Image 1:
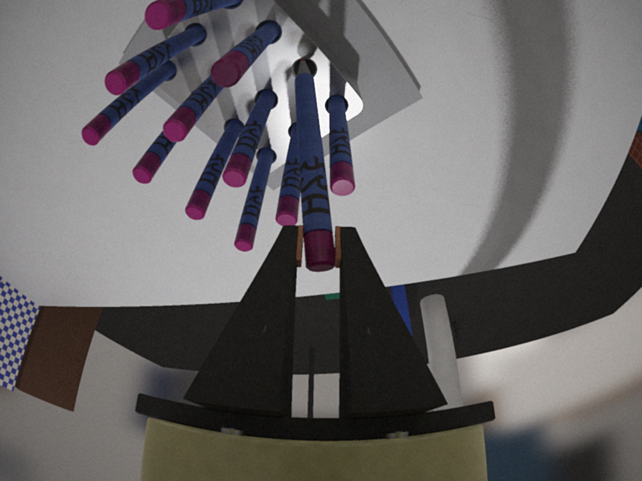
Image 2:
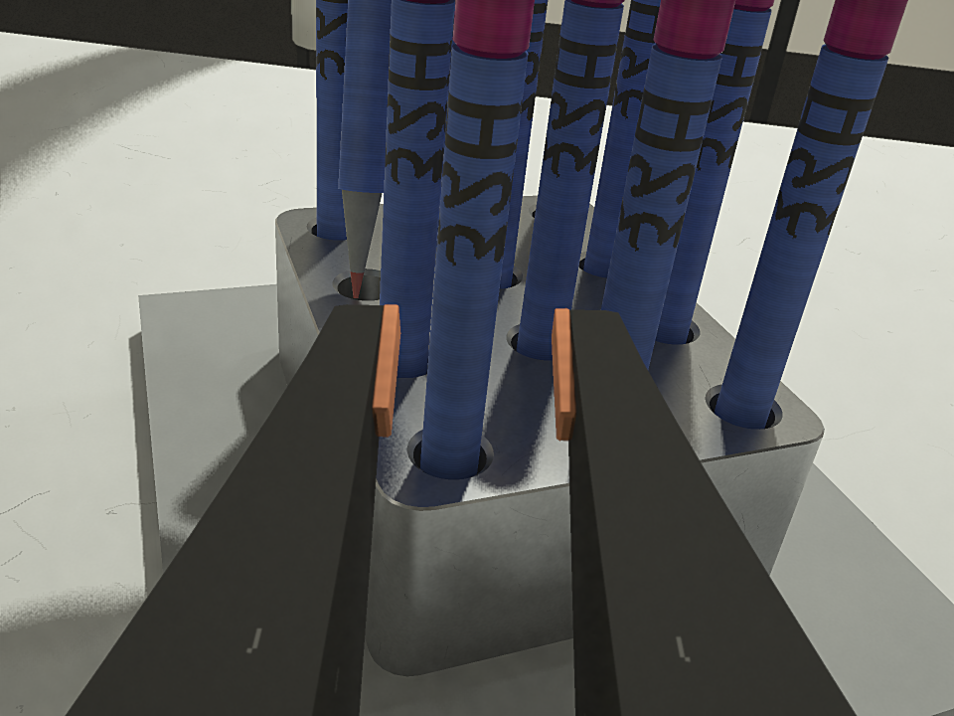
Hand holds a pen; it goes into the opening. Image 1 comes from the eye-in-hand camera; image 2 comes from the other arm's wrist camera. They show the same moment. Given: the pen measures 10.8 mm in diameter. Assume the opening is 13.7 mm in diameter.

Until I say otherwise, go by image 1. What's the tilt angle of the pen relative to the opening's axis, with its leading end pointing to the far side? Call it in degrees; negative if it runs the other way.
-16
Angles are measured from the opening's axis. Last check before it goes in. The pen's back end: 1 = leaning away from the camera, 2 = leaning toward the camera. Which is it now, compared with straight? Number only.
1
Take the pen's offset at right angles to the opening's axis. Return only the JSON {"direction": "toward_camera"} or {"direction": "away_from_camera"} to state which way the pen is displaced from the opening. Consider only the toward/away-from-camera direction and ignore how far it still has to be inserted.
{"direction": "toward_camera"}
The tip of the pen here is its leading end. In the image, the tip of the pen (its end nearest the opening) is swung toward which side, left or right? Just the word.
left
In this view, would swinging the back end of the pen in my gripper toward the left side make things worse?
No
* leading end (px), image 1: (302, 57)
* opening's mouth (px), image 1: (304, 69)
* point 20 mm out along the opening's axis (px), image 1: (302, 79)
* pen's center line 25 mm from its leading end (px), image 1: (304, 80)
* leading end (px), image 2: (355, 298)
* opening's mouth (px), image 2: (366, 284)
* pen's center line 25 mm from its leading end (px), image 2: (362, 190)
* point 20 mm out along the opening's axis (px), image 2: (368, 207)
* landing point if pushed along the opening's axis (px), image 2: (355, 299)
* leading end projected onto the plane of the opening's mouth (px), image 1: (302, 57)
